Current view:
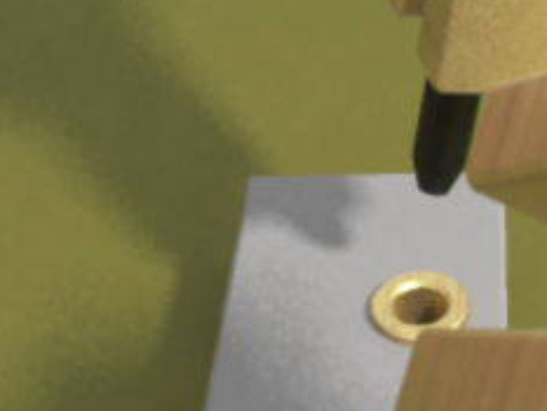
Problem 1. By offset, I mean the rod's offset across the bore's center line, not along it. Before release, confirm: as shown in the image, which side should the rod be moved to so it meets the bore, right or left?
Left
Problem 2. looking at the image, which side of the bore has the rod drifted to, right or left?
right
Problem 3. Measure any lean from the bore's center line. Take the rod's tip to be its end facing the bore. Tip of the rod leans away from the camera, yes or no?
No
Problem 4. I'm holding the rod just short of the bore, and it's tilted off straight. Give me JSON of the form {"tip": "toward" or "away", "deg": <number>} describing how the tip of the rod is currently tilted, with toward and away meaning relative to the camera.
{"tip": "toward", "deg": 9}
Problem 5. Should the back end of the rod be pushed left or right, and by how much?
Left, 13°
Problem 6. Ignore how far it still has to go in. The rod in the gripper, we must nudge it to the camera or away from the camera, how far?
To the camera, 2.0 mm.
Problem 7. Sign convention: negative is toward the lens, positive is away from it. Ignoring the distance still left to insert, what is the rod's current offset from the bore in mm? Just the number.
2.0
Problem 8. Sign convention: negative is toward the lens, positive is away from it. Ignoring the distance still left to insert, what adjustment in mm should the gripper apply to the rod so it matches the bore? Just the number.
-2.0
